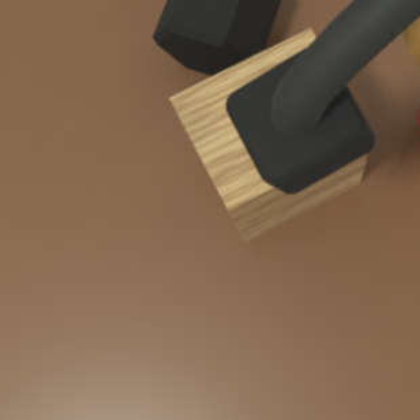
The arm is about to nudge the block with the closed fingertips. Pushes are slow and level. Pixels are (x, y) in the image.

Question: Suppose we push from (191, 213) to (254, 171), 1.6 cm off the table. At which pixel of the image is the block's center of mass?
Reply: (274, 145)

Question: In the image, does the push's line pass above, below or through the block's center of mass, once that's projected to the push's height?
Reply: Through it

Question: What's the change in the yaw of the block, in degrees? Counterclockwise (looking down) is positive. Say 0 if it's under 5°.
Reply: 0
